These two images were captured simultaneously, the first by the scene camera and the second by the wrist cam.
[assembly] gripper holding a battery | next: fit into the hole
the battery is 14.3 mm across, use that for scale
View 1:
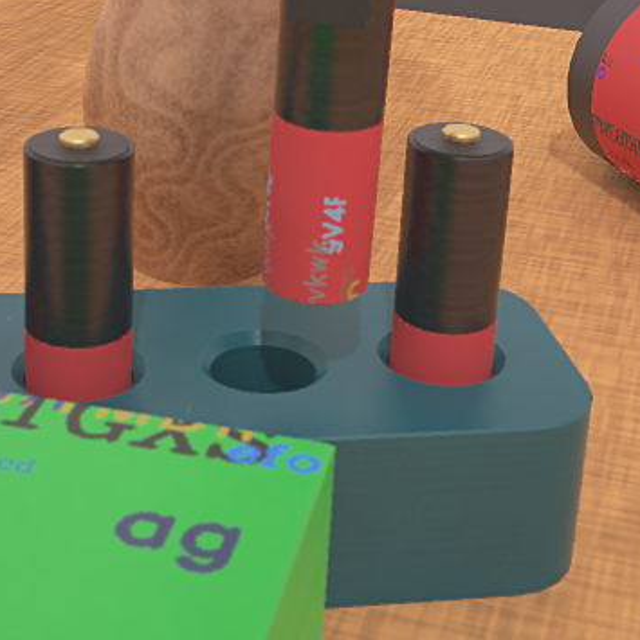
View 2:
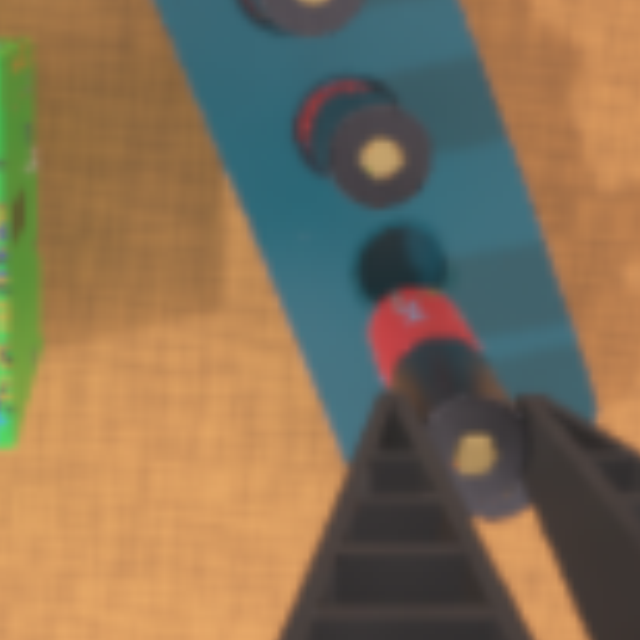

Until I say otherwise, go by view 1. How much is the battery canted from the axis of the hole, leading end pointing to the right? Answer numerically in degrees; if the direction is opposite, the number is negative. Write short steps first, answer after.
Leading end at [315, 280]
30 mm back along its center line: [332, 70]
If it were straight, that would be at [327, 67]
The difference has a component of 4.4 px to the right
At about 7.9 px/mm, that's 4.4 / 7.9 = 0.6 mm
Its back end leans asin(0.6 / 30) = 1° that way, so its leading end points to the left
Final answer: -1
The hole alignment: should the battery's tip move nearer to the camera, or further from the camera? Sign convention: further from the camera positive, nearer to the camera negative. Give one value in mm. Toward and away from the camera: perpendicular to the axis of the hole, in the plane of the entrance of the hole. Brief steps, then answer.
View 1: leading end at [315, 280], hole at [263, 360]
View 2: leading end at [415, 332], hole at [404, 272]
Let g be the gap along the axis, d the offset away from view 1's camera, and s the offset to the right in view 1
s ≈ 6.4 mm
In view 1 it looks 10.8 mm out along the axis: 0.88 g + 0.48 d - 0.01 s = 10.8
In view 2 it looks -4.3 mm across the axis (right is positive): 0.89 d - 0.46 s = -4.3
Solving: g = 13.2 mm, d = -1.5 mm
Final answer: 1.5
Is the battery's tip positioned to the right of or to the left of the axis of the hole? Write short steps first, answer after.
Leading end at [315, 280], hole at [263, 360]
Gap along the axis ≈ 13.2 mm
Pushed straight in, it lands at [309, 368]
Its miss has a component of 46.5 px to the right
Scale that way ≈ 7.31 px/mm
Offset = 46.5 / 7.31 = 6.4 mm
Final answer: Right
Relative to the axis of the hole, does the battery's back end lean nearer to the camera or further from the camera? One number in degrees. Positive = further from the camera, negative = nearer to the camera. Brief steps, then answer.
If it were straight, the battery would be seen about 65° from end-on
It's seen about 62° from end-on
Its back end leans 65 - 62 = 3° nearer to the camera, so its leading end points further from the camera
Final answer: -3
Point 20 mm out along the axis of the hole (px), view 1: [270, 227]
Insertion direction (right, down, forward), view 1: [-0.05, 0.95, 0.32]
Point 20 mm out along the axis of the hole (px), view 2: [427, 302]
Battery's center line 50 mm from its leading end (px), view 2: [474, 452]
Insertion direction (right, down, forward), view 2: [-0.03, -0.34, 0.94]
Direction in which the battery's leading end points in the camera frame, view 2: [0.00, -0.37, 0.93]
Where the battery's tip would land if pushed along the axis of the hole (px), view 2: [401, 311]
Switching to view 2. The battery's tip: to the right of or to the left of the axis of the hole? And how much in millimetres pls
Left, 0.3 mm
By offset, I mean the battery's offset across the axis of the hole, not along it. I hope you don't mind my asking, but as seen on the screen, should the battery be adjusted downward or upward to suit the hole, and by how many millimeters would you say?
Upward, 6.5 mm
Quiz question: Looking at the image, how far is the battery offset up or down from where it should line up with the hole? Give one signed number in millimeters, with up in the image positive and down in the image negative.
-6.5 mm
